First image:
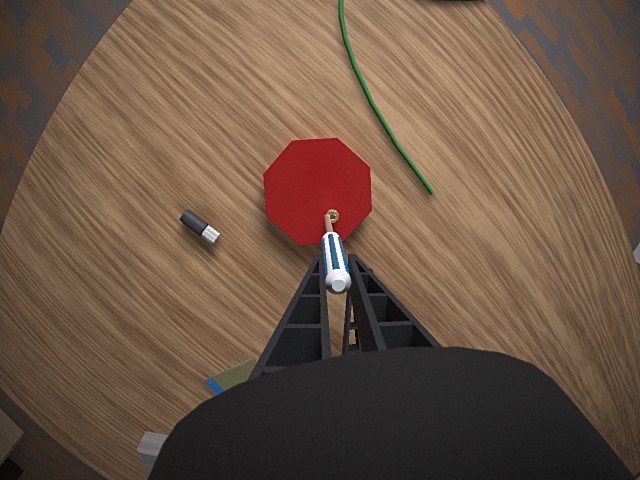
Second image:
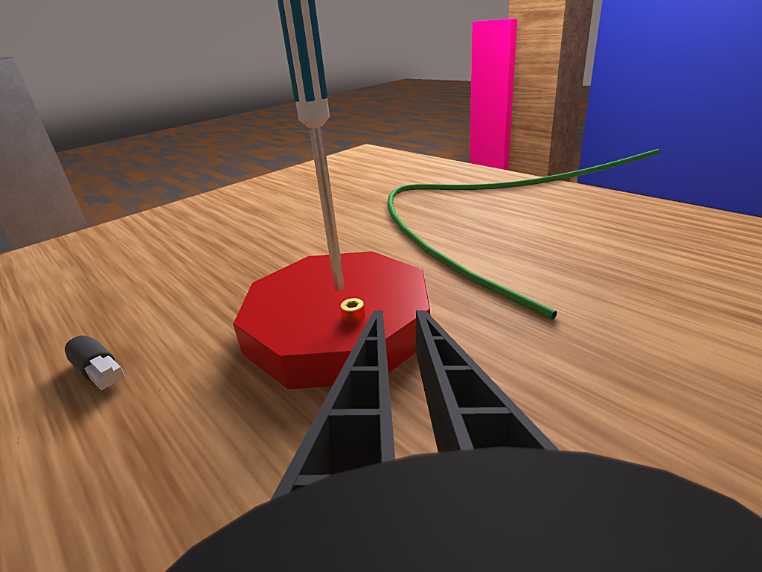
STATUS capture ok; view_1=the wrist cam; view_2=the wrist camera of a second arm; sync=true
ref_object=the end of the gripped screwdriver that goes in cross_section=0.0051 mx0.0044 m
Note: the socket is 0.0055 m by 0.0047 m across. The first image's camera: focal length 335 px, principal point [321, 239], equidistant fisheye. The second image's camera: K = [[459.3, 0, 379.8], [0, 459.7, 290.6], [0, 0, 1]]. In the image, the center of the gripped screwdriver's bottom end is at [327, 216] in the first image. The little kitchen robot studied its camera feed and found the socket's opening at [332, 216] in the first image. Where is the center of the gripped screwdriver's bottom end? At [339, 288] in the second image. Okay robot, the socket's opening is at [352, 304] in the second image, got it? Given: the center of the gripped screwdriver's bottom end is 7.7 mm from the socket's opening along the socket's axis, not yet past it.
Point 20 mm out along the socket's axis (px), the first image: [333, 221]
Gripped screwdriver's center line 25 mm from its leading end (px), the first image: [328, 222]
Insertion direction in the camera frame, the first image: [-0.02, -0.27, 0.96]
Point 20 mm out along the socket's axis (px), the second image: [346, 267]
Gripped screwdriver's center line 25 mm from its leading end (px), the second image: [332, 240]
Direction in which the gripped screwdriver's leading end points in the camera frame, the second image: [0.08, 0.85, 0.52]
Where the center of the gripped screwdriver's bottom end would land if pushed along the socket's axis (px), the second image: [341, 302]
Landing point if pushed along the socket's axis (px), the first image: [326, 214]
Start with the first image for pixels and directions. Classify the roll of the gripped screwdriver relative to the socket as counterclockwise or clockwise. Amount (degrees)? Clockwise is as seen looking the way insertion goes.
Unclear from this view: probably between 11 deg counterclockwise and 51 deg counterclockwise. A closer look or another angle would help.
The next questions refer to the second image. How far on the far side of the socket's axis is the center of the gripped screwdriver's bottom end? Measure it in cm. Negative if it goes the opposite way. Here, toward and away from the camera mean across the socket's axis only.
0.28
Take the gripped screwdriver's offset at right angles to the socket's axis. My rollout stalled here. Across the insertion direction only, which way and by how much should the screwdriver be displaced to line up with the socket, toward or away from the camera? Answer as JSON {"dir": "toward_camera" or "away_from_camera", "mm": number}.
{"dir": "toward_camera", "mm": 2.8}
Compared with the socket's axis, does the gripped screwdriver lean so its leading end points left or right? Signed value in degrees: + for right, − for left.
0
